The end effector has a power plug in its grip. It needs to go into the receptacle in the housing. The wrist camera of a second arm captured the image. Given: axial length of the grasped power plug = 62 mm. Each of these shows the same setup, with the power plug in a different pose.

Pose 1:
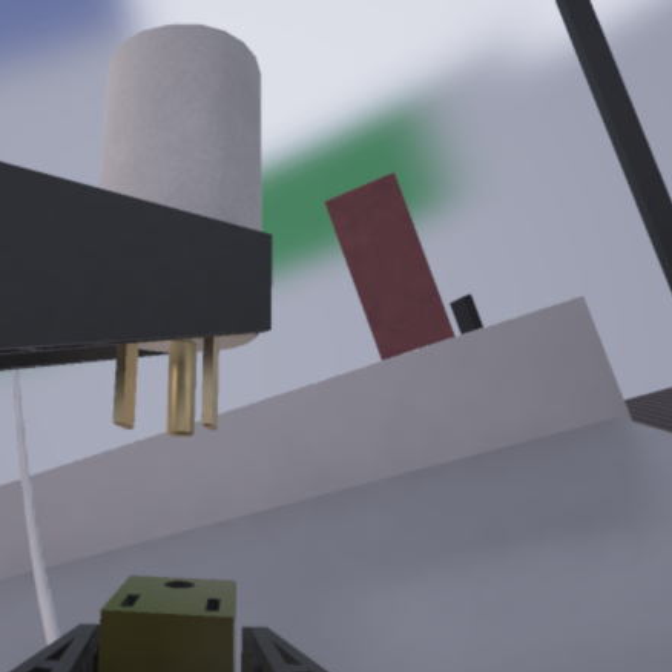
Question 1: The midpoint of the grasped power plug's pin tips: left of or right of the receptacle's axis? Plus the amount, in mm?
1 mm left
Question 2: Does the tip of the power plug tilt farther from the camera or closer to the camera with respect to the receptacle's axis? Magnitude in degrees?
5.2° closer
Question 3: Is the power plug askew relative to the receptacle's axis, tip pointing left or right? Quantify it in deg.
0.7° left
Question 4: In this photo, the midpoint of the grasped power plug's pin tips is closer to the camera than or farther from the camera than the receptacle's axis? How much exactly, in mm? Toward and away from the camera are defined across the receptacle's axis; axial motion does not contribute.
8 mm closer
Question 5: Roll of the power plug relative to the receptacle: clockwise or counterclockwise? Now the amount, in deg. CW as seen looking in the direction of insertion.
4.3° clockwise
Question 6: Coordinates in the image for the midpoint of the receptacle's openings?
(175, 593)
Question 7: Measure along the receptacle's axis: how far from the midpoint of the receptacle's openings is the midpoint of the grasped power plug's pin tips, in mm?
26 mm

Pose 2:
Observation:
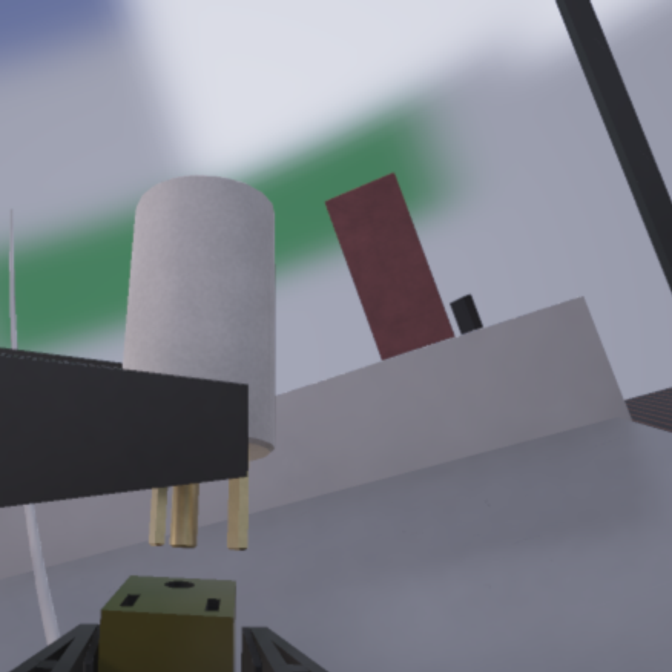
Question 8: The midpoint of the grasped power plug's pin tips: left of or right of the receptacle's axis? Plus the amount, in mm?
2 mm right
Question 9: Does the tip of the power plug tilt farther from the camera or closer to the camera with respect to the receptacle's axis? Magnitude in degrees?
10.7° closer
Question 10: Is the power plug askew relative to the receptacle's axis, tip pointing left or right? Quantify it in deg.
1.5° left
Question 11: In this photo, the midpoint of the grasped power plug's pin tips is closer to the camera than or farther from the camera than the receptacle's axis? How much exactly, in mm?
1 mm closer
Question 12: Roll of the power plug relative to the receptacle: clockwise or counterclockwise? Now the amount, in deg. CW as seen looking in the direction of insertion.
17.1° counterclockwise
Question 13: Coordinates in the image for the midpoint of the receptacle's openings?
(175, 593)
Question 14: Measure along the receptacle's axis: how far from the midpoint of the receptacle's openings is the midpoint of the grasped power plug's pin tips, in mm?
7 mm

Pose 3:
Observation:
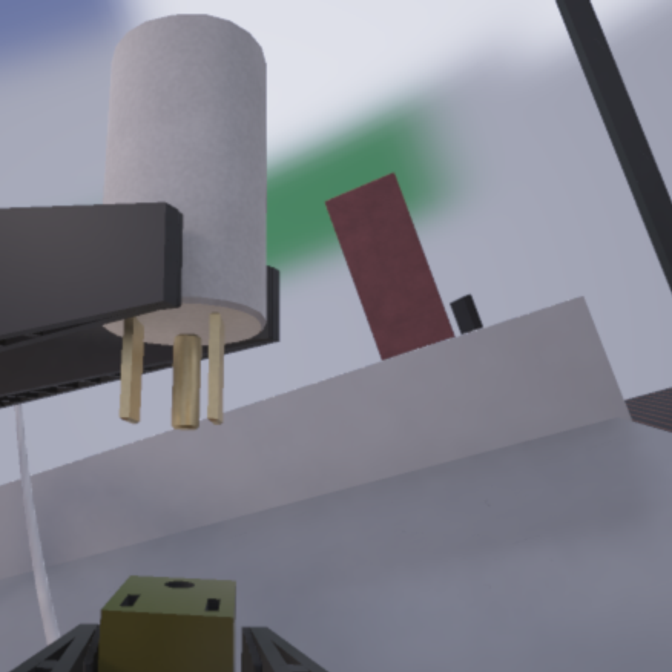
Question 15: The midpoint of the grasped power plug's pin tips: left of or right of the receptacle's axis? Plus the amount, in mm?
0 mm
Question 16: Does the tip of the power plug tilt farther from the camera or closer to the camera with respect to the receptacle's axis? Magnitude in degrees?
3.6° closer
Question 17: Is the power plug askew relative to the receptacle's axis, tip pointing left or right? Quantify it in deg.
0.6° left
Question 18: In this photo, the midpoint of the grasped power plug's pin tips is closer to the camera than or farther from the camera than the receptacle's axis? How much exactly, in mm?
7 mm closer
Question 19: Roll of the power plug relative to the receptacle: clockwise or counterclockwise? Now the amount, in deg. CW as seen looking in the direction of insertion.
4.0° clockwise
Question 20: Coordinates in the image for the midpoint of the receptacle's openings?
(175, 593)
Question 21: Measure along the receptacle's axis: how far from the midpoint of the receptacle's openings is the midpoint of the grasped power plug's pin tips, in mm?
27 mm

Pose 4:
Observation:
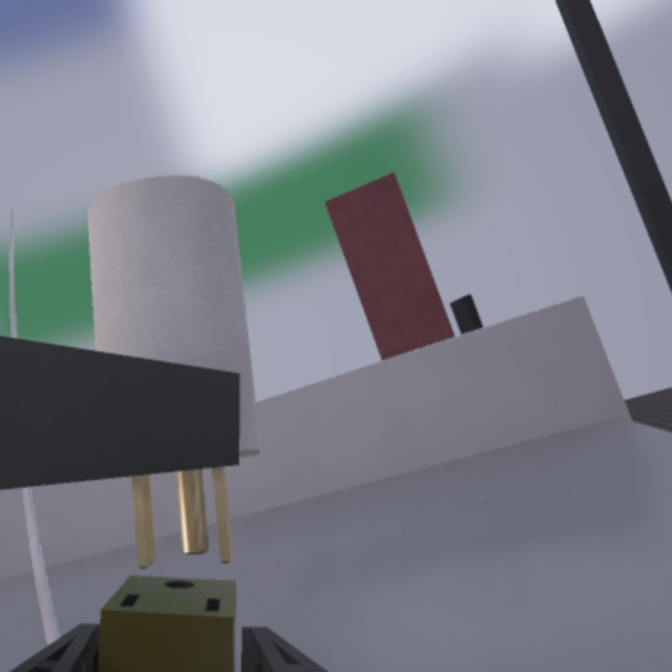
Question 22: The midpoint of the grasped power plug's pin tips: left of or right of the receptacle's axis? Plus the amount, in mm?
2 mm right
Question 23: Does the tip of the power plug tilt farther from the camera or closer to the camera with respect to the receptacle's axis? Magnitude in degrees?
3.6° closer
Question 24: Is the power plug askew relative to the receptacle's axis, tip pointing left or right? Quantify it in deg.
6.2° right
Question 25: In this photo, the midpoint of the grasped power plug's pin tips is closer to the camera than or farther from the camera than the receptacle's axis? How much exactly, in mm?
1 mm farther
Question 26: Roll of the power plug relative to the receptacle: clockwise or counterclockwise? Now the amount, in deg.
2.5° clockwise
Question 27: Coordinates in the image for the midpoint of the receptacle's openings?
(175, 593)
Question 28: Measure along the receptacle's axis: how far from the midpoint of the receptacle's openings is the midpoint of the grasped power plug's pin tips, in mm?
5 mm

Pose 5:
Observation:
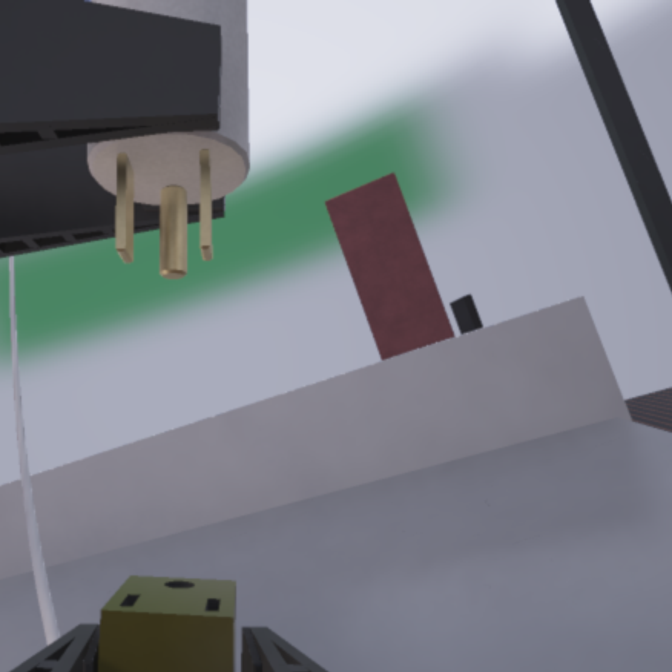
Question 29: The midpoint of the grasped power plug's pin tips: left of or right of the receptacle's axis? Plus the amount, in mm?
2 mm left
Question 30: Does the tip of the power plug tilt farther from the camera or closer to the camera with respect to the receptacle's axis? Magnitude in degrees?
0.2° farther
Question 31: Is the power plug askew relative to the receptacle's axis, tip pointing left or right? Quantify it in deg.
1.2° right
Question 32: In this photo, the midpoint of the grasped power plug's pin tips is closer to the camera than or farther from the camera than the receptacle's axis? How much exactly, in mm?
5 mm closer
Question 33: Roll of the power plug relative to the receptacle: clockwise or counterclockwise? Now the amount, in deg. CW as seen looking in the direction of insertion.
0.7° counterclockwise
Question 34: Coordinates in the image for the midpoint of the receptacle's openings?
(175, 593)
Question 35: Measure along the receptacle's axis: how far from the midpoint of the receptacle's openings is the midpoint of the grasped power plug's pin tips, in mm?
53 mm

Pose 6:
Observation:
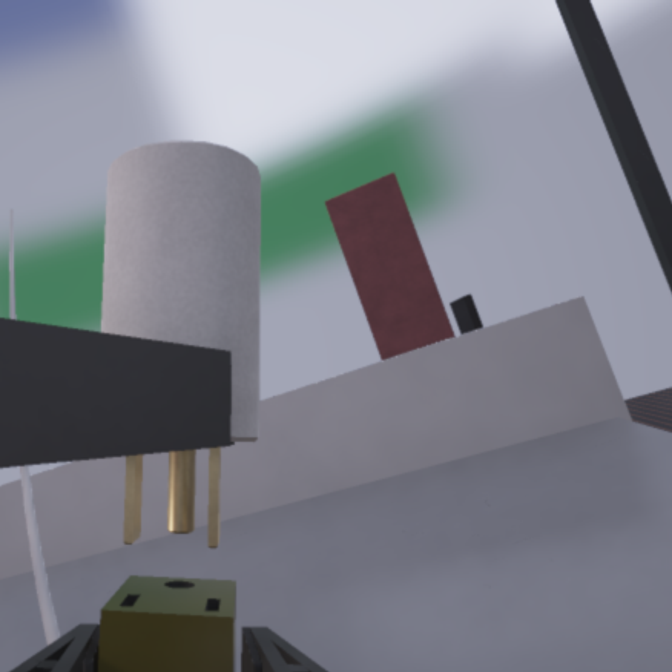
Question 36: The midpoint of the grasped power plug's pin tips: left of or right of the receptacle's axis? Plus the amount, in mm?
0 mm
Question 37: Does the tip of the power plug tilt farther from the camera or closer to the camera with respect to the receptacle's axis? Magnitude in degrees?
0.0°
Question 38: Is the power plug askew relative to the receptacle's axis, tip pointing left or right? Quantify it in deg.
0.0°
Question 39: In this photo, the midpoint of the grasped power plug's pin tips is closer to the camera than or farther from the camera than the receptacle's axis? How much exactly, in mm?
0 mm
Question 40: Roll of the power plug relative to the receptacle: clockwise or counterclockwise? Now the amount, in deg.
0.0°
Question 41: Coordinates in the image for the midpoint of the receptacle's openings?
(175, 593)
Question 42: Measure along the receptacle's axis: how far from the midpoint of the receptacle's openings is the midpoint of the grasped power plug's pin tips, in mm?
9 mm

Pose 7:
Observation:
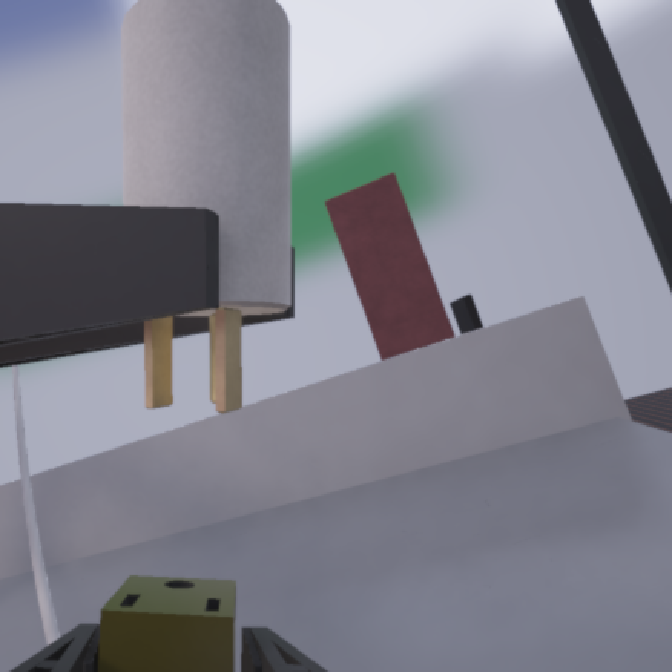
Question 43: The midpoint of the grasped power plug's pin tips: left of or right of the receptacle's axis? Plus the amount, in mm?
5 mm right
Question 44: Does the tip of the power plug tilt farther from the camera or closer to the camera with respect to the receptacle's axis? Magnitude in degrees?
9.4° farther
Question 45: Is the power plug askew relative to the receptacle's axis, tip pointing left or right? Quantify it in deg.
1.5° right
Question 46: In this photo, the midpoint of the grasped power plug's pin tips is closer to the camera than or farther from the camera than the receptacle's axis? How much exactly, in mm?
0 mm
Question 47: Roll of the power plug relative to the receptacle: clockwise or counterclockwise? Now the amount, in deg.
23.5° clockwise
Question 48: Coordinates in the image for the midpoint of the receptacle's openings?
(175, 593)
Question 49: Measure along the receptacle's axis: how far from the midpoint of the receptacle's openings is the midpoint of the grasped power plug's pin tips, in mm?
30 mm

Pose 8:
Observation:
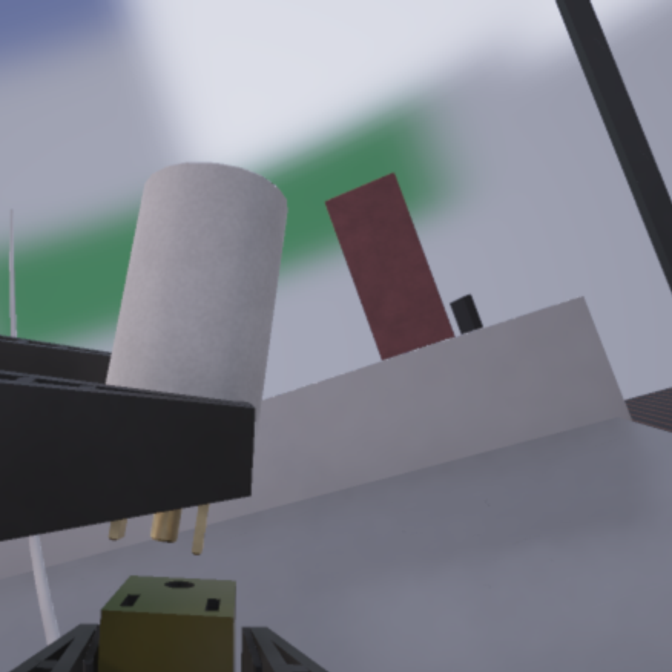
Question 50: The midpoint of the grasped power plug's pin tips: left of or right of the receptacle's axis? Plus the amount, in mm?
3 mm left
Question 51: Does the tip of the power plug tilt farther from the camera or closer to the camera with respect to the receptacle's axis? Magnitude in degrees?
4.8° closer
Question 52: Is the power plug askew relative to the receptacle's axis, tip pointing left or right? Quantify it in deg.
8.1° left
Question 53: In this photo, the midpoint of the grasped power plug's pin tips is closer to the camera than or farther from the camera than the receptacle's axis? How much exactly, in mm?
0 mm
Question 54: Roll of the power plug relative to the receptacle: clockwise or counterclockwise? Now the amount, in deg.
2.1° counterclockwise
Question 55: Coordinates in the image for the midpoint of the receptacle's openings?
(175, 593)
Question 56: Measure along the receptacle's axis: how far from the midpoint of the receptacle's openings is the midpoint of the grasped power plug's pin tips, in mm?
8 mm
